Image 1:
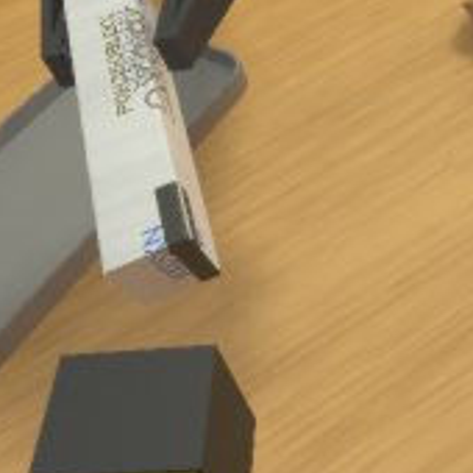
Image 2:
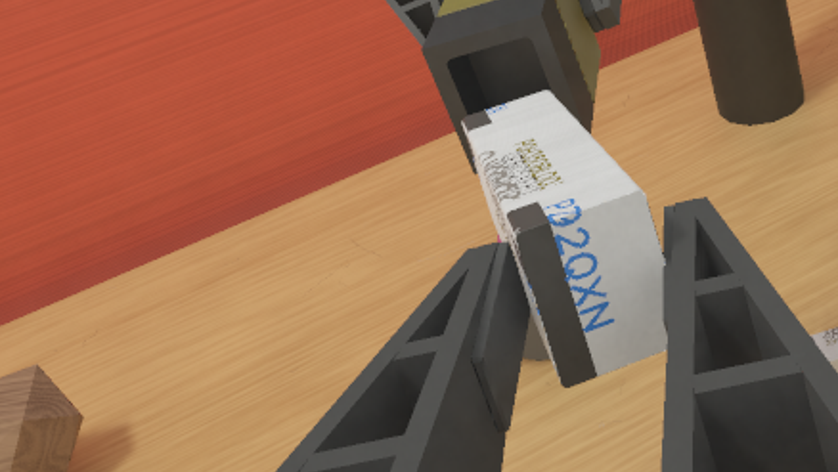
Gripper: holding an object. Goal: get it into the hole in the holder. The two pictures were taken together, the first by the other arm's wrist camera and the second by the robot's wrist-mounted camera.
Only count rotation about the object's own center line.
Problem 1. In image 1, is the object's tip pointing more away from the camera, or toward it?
Toward
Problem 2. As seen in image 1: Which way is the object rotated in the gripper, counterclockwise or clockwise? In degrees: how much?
2° clockwise
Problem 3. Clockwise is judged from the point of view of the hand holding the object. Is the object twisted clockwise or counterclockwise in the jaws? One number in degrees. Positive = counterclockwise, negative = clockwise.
2
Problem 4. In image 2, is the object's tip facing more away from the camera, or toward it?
Away
